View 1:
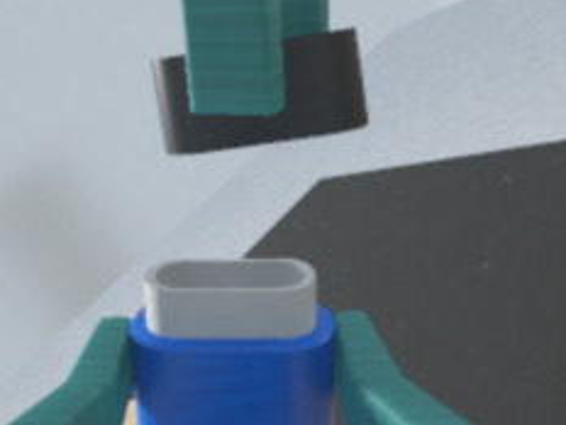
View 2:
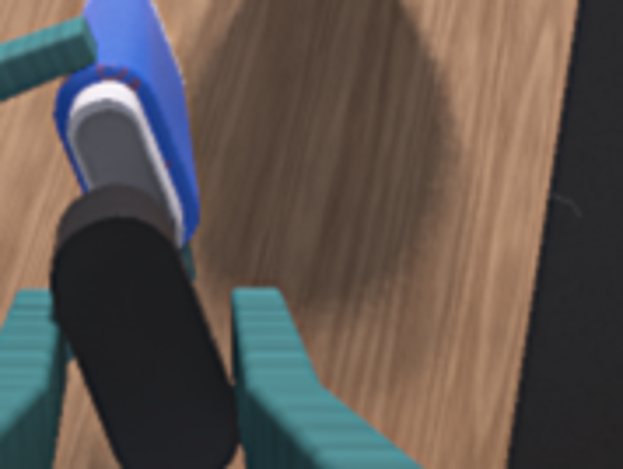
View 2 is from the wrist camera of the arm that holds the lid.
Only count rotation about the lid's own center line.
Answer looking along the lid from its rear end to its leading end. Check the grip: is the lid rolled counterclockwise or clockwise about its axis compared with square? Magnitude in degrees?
counterclockwise, 20 degrees
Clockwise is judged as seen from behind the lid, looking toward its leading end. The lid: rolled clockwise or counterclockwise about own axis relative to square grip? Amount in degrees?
counterclockwise, 20 degrees
